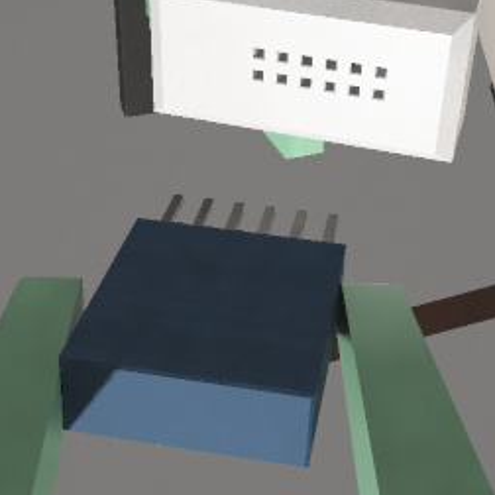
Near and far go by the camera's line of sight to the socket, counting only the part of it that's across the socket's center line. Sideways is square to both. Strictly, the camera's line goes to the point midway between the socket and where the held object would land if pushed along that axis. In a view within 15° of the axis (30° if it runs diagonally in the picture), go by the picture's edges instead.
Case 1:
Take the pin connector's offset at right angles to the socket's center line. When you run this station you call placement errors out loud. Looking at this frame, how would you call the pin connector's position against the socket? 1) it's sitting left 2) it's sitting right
2
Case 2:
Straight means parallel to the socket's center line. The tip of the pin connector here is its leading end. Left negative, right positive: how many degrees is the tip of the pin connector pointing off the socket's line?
-3°
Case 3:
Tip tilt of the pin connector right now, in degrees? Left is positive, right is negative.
+3°
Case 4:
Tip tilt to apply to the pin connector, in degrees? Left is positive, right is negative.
-3°
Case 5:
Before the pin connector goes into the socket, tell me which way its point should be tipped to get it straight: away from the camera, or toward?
Toward
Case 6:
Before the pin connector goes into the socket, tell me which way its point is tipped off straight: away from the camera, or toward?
Away
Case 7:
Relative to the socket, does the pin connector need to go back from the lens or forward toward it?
Back from the lens, 2.0 mm.
